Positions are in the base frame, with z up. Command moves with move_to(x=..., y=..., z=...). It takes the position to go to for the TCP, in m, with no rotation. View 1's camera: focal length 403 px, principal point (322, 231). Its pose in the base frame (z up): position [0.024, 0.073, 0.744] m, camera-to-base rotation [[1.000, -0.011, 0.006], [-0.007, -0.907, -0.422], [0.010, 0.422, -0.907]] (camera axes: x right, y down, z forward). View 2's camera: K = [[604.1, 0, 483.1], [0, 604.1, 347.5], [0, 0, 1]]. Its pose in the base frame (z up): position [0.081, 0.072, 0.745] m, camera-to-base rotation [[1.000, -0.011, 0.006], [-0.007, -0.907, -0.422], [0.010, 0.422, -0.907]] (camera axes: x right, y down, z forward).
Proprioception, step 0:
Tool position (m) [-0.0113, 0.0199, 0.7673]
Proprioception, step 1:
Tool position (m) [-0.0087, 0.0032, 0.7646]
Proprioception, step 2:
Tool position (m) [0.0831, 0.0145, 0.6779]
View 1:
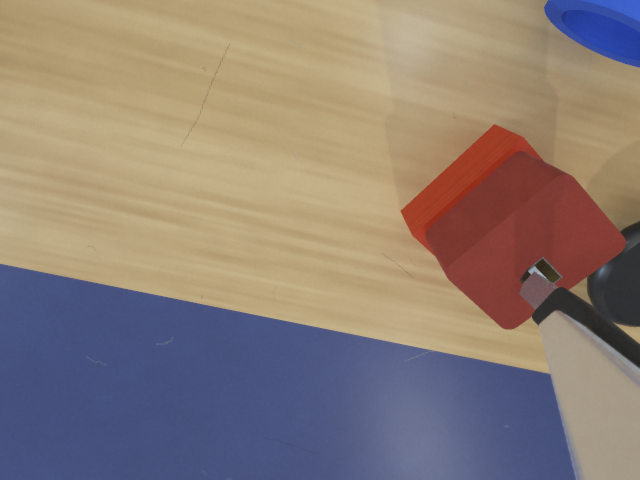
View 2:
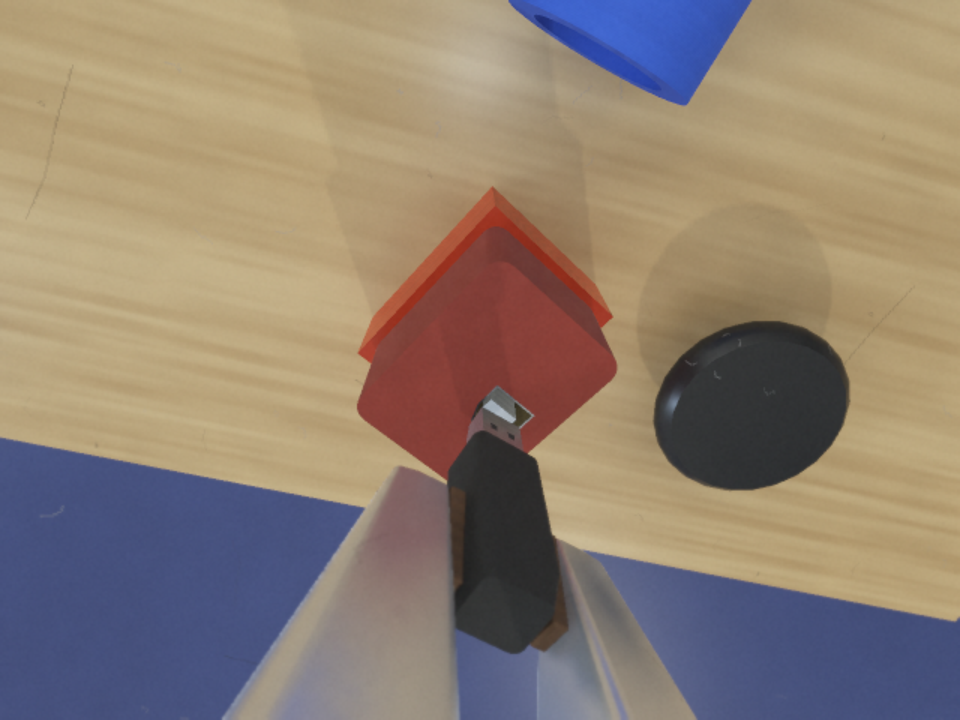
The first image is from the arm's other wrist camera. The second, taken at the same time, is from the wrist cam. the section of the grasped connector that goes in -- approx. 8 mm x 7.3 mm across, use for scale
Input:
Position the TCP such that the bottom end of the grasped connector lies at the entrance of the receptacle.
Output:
move_to(x=0.0849, y=0.0165, z=0.6757)
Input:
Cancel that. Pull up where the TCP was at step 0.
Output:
[-0.0113, 0.0199, 0.7673]
